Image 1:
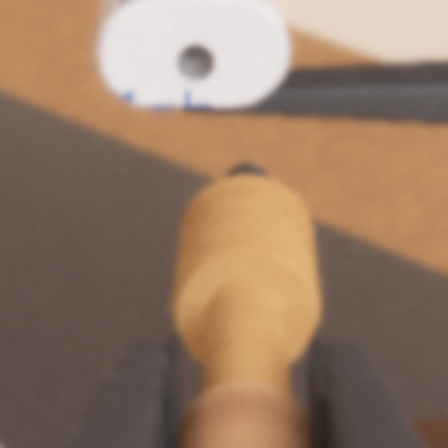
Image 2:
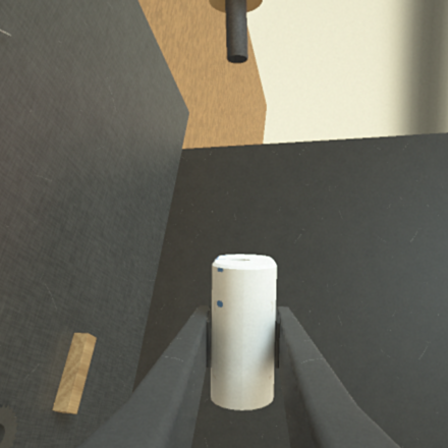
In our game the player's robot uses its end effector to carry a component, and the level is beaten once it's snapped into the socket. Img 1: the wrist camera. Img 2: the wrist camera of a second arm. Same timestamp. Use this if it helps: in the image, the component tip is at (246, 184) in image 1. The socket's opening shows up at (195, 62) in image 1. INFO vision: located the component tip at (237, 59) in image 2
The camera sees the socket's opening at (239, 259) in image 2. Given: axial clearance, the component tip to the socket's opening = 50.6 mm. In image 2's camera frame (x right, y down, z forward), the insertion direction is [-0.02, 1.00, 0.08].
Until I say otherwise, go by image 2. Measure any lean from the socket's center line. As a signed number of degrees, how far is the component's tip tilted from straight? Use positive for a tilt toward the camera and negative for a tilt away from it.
+4.4°
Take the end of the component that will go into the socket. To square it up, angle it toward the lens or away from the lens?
Away from the lens
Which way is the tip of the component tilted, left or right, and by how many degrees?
Right, 2.6 degrees
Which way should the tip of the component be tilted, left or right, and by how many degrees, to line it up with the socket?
Left, 2.6 degrees
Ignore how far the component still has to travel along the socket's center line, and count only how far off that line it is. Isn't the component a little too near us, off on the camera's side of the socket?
Yes
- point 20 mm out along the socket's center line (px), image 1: (202, 100)
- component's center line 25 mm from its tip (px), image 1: (246, 279)
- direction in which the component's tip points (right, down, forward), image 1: [-0.01, -0.32, 0.95]
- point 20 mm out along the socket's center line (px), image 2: (241, 184)
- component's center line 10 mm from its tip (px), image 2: (236, 19)
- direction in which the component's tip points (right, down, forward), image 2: [0.03, 1.00, 0.00]
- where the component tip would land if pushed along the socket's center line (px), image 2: (234, 261)
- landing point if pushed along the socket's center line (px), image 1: (220, 72)
